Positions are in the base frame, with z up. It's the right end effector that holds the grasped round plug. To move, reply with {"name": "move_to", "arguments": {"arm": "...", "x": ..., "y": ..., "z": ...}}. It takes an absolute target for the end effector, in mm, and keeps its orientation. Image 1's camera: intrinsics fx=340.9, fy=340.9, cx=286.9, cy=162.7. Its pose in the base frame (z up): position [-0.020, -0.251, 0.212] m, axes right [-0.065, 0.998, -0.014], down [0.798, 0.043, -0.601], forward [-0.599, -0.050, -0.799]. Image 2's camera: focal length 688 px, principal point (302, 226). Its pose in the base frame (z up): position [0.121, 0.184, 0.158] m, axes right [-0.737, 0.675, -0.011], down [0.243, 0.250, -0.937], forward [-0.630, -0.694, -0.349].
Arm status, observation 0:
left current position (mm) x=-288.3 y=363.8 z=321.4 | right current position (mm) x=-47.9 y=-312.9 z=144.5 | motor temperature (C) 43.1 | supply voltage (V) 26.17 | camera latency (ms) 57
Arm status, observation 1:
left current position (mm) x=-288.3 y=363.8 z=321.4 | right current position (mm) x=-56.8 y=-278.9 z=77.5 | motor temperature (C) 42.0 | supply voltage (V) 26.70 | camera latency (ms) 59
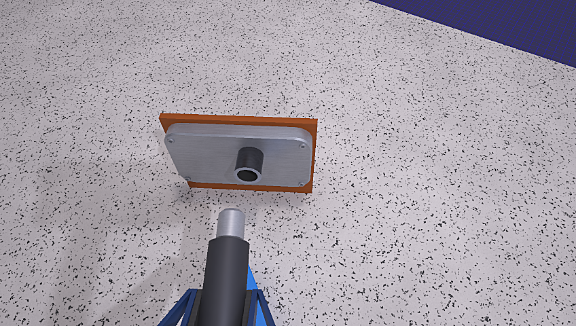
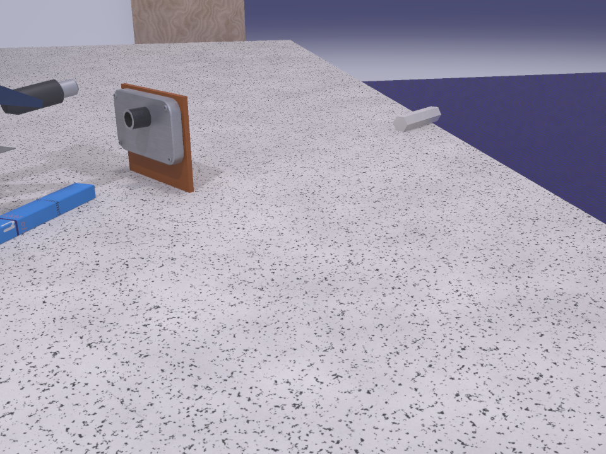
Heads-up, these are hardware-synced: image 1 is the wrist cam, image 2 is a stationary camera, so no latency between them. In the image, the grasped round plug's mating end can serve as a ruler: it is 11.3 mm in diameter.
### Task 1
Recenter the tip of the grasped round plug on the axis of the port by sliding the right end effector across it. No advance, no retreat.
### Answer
{"name": "move_to", "arguments": {"arm": "right", "x": -56.8, "y": -281.0, "z": 48.1}}
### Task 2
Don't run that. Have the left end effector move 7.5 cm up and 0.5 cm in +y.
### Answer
{"name": "move_to", "arguments": {"arm": "left", "x": -288.3, "y": 368.8, "z": 396.4}}
